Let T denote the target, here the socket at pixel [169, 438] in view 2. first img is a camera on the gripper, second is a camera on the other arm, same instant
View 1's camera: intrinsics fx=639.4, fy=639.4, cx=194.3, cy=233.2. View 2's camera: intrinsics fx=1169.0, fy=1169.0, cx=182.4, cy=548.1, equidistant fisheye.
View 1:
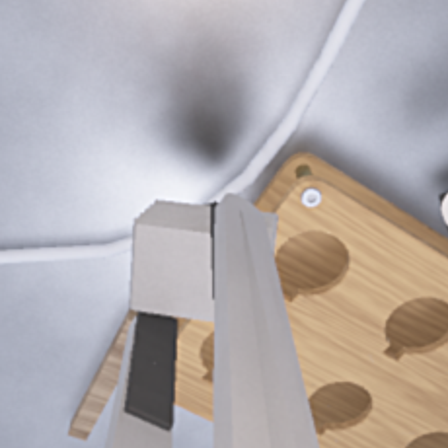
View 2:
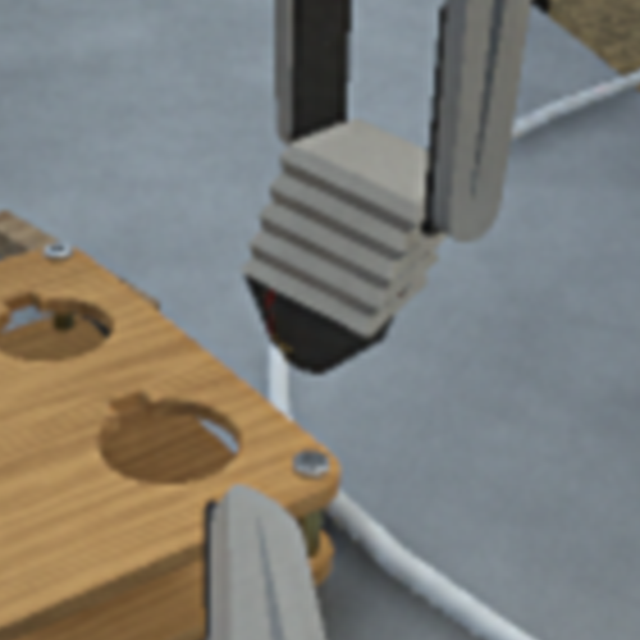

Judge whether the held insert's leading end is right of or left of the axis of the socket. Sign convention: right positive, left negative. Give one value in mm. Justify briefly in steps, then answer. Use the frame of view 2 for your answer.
Leading end at [305, 359], socket at [169, 438]
Gap along the axis ≈ 2.6 mm
Pushed straight in, it lands at [304, 371]
Its miss has a component of 133.7 px right
Scale that way ≈ 5.7 px/mm
Offset = 133.7 / 5.7 = 23.5 mm
Answer: 23.5

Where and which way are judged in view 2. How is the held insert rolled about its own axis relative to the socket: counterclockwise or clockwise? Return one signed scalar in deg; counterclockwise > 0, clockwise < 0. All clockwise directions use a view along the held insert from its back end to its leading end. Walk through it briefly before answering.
Across its leading end, its midline runs from [278, 345] to [332, 373]
Matched to the socket, that would run from [287, 343] to [323, 377]
So it's rolled about 29° counterclockwise
Answer: 29

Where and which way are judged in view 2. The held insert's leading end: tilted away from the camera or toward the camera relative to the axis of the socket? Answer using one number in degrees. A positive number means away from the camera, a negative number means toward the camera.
-4

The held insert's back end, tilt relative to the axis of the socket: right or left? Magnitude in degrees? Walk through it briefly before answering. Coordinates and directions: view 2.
Leading end at [305, 359]
30 mm back along its center line: [363, 214]
If it were straight, that would be at [314, 210]
The difference has a component of 50.8 px right
At about 5.89 px/mm, that's 50.8 / 5.89 = 8.6 mm
Its back end leans asin(8.6 / 30) = 17° that way, so its leading end points left
Answer: 17° right

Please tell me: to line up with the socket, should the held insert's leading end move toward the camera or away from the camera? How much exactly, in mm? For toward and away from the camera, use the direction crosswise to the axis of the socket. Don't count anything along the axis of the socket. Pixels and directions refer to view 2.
21.8 mm toward

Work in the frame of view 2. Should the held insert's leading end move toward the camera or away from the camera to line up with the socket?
Toward
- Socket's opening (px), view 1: [311, 264]
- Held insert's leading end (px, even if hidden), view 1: [220, 232]
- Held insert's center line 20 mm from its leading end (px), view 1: [210, 251]
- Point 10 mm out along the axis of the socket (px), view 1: [316, 282]
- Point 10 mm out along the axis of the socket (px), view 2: [168, 389]
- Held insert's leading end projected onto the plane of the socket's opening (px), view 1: [220, 227]

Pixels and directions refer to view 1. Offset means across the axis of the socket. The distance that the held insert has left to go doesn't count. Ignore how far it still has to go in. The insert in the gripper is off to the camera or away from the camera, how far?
To the camera, 18.5 mm.

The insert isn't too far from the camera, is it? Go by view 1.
No, it isn't.
